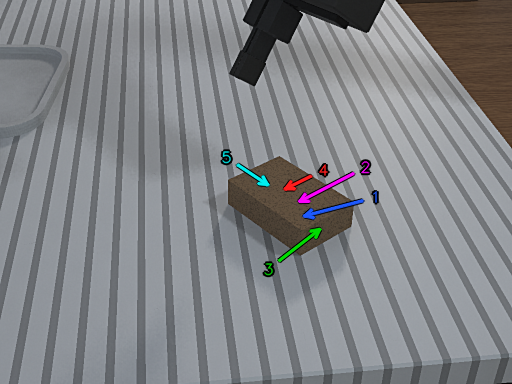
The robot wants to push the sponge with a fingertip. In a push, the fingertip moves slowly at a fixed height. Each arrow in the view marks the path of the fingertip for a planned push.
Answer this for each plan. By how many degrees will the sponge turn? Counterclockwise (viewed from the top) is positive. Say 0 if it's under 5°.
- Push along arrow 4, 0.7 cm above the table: 17
